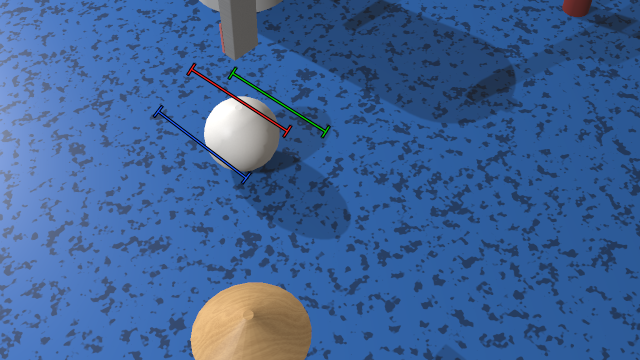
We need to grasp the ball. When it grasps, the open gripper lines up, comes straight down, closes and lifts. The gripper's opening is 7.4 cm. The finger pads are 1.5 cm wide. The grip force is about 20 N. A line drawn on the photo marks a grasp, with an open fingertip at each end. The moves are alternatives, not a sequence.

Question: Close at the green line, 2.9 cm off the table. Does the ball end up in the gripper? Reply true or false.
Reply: false

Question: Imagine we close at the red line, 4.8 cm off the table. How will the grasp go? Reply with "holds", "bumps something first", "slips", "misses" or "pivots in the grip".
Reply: misses
